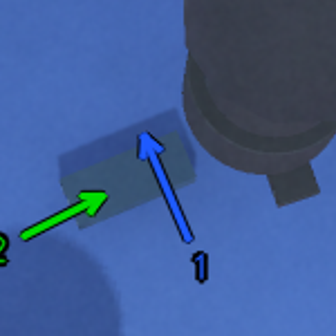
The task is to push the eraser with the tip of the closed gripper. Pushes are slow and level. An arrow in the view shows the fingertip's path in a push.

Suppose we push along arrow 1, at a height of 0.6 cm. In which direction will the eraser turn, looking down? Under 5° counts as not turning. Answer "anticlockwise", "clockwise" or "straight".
anticlockwise
